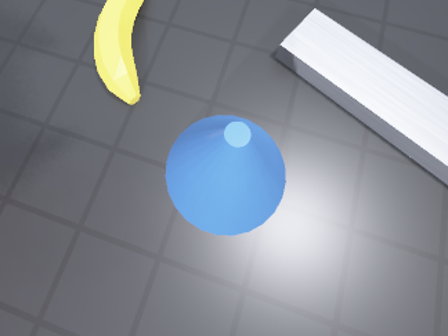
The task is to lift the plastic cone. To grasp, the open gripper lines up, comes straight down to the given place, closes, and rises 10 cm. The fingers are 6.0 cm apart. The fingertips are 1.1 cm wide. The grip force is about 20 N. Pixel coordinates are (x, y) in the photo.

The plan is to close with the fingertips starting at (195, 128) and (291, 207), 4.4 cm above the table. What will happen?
It's held firmly, and lifts cleanly.
